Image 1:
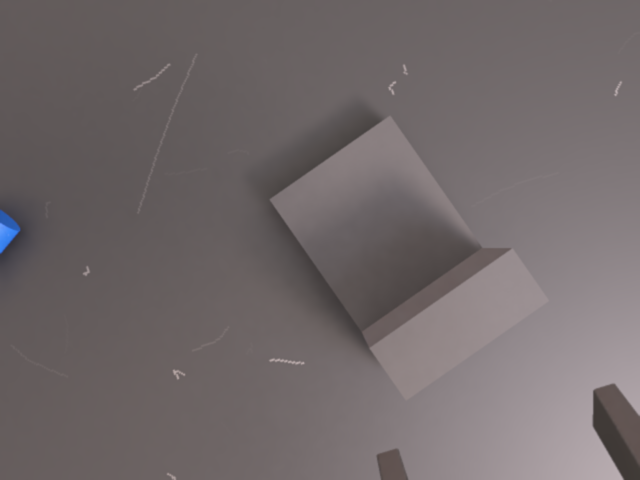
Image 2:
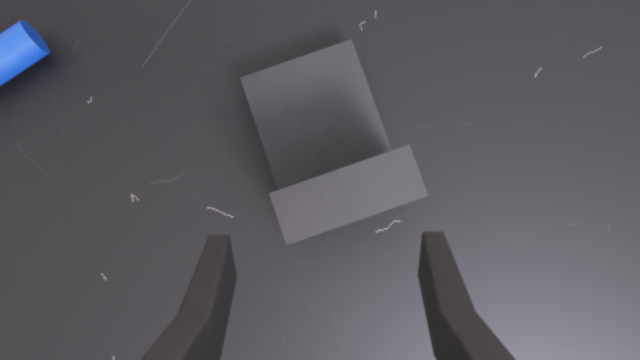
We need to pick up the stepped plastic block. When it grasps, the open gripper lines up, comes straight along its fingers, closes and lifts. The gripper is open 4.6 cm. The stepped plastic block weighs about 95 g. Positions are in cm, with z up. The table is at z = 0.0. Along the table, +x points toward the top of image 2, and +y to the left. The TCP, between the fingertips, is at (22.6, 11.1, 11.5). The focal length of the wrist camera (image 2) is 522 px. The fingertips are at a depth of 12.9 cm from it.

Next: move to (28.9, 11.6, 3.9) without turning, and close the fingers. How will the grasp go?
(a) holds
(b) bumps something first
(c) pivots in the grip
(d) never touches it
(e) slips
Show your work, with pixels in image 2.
Open fingertips: (260, 90) and (373, 87)
Their height above the table: 3.9 cm
Way in: clear.
Between the pads: nothing. They close 0.4 cm to the side of it.
Answer: d
